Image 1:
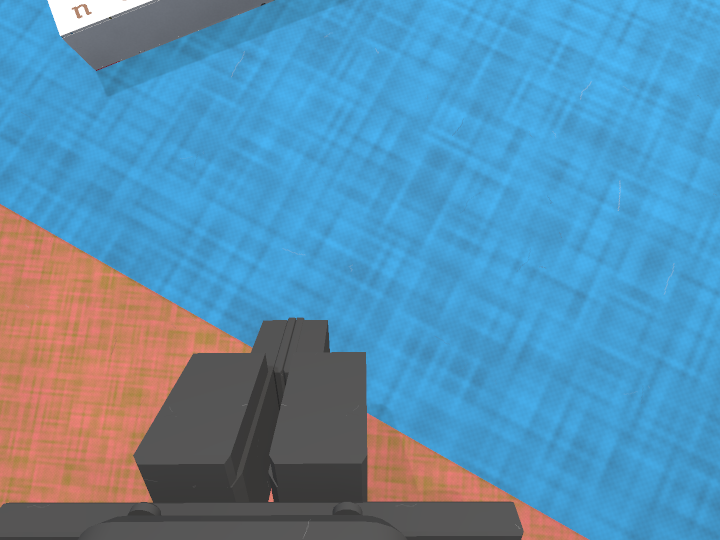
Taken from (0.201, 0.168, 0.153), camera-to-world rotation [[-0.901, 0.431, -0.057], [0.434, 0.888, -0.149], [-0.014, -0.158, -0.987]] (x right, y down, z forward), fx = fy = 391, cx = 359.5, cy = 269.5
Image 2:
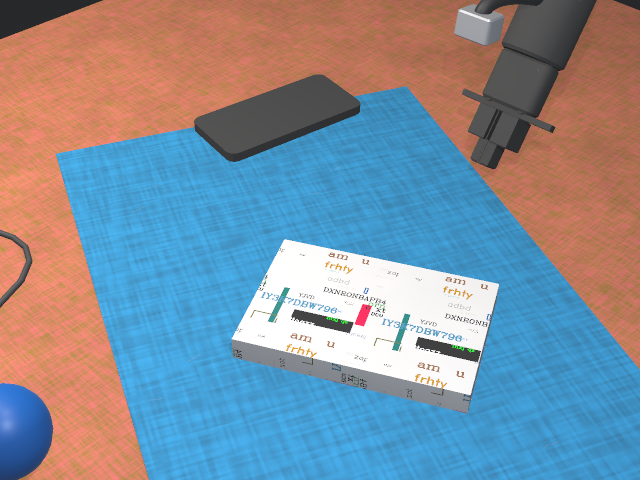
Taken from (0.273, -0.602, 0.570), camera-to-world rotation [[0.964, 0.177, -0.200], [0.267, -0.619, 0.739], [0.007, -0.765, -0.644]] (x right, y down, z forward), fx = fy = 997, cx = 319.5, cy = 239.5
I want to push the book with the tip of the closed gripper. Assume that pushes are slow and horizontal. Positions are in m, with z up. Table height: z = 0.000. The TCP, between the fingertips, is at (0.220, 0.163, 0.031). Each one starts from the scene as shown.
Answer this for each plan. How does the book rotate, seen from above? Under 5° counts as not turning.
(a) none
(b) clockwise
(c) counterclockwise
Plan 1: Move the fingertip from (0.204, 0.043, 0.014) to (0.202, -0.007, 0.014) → b
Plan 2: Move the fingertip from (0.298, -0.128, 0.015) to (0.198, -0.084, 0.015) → b
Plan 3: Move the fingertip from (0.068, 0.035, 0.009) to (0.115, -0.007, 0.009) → c
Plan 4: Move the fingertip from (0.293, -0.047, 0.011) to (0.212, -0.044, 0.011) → a
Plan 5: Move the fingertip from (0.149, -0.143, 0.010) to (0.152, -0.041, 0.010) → b
